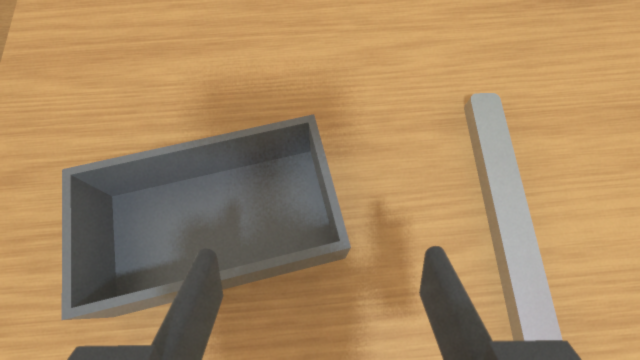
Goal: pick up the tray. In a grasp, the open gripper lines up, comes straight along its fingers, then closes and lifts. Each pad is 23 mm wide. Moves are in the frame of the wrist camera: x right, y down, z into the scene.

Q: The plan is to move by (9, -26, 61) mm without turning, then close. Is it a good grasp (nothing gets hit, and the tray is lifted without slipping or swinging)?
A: Yes

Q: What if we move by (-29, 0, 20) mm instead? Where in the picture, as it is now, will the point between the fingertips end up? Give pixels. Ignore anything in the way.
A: (248, 259)

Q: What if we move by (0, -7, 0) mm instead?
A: (321, 250)

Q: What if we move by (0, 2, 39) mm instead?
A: (320, 254)

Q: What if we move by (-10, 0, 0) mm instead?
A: (291, 271)
